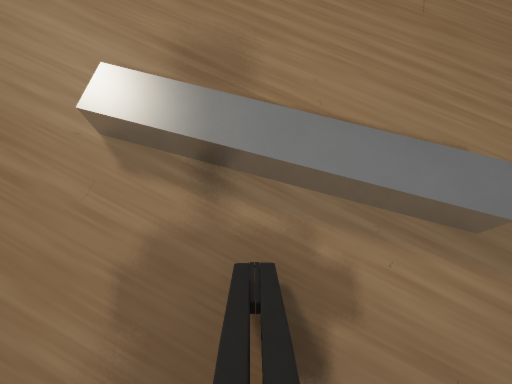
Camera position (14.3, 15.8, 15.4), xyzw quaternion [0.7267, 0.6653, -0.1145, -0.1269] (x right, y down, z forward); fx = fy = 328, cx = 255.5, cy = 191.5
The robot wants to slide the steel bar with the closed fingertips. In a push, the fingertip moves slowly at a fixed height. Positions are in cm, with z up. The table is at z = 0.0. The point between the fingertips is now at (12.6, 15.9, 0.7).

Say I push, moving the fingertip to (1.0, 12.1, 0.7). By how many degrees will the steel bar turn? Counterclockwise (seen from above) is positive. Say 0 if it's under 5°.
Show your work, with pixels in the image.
The push goes from (254, 267) to (168, 62).
In the image, it goes mostly up.
The center of mass is at (286, 147). Projected to the push's height, it's at (285, 152).
The push's line passes left of the center of mass.
Pushing up, left of the center of mass, turns it clockwise.
Answer: -23
